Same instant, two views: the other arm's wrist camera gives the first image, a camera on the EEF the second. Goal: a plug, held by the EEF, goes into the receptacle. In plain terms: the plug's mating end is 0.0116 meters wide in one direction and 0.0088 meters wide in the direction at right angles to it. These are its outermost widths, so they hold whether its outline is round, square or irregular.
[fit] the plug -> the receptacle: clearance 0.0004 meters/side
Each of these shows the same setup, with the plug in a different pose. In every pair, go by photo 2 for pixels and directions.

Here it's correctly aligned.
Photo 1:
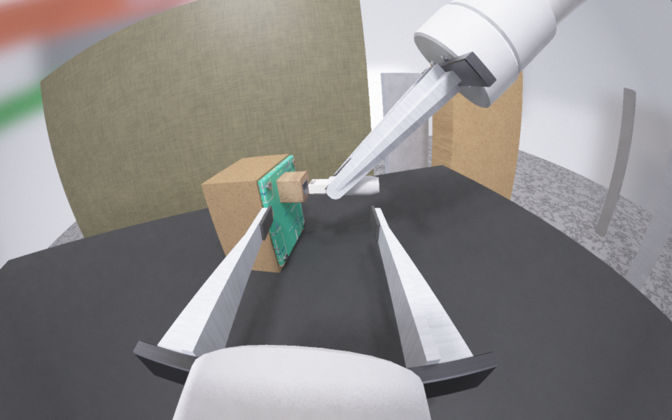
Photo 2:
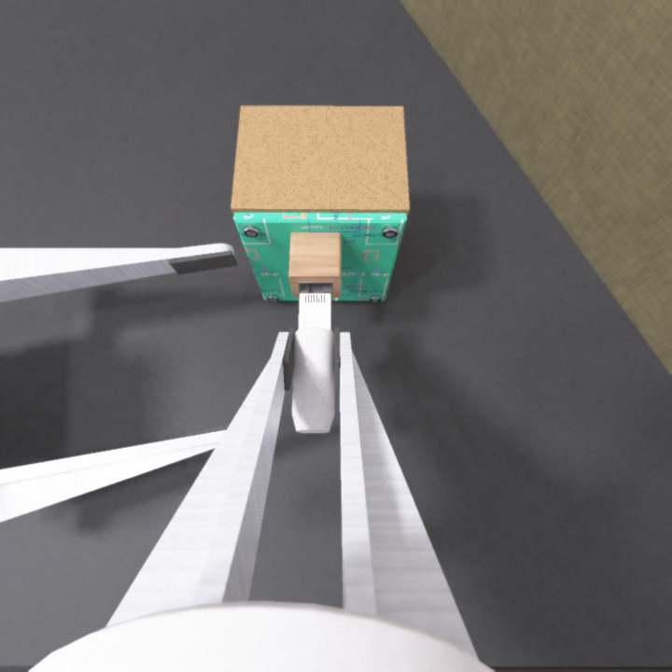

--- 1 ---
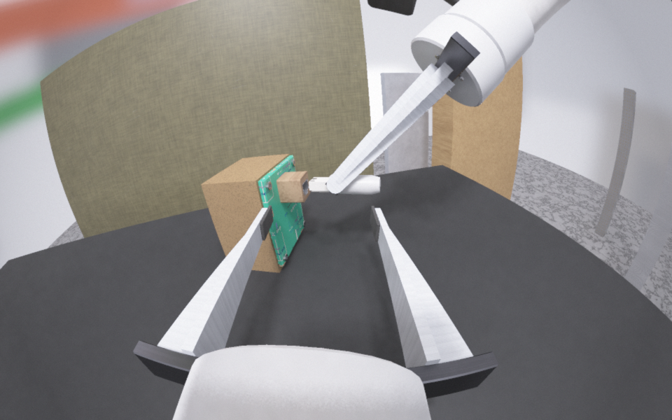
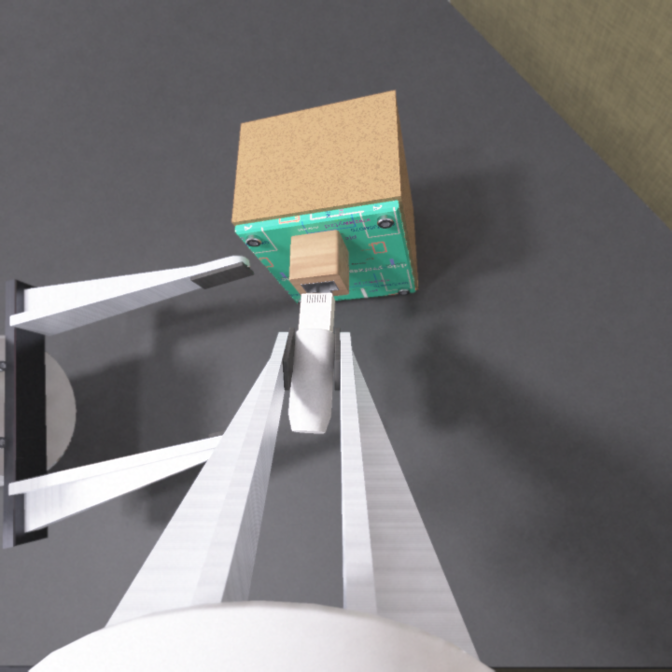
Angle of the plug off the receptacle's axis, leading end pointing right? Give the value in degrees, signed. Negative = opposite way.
3

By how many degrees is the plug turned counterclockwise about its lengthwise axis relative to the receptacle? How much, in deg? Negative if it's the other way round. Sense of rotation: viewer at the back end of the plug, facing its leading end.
-4
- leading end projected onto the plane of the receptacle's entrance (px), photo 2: [318, 285]
